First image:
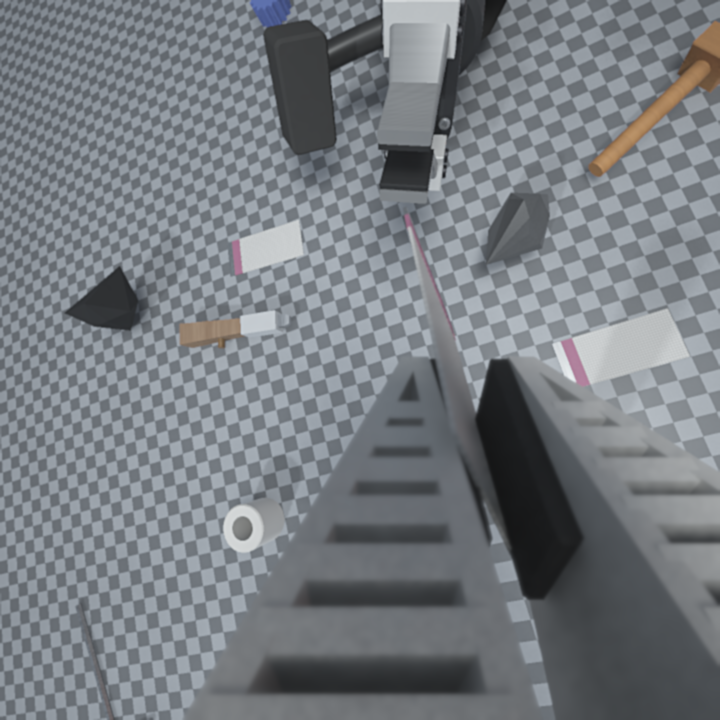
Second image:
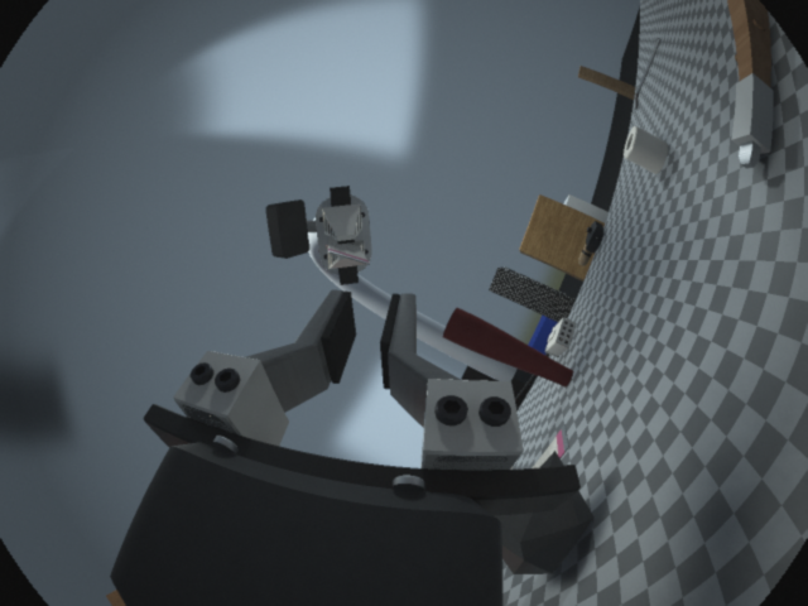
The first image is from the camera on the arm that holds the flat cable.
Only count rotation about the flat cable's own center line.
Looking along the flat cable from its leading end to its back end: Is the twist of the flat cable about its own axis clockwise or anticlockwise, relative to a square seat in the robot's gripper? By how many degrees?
Clockwise, 24.7°
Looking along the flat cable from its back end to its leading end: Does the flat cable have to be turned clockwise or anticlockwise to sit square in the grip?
Clockwise
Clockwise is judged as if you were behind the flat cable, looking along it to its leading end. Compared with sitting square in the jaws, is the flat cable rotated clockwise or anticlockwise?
Anticlockwise
